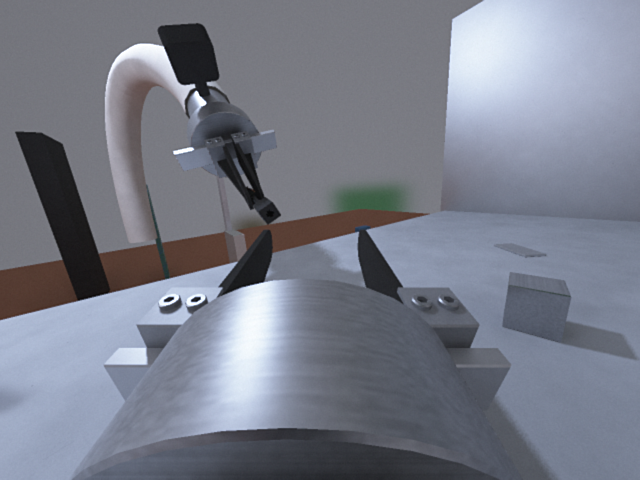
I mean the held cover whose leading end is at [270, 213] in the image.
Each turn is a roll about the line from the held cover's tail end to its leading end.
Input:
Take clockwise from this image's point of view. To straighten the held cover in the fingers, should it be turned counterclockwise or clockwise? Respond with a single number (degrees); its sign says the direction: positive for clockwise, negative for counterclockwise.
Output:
16
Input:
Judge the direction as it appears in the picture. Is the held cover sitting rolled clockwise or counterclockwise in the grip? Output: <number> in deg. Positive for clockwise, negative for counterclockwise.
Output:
-16
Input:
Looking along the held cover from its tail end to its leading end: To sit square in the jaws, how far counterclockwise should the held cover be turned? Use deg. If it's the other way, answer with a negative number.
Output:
16
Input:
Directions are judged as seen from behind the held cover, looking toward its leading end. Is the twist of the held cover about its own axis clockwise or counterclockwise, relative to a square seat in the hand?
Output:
clockwise
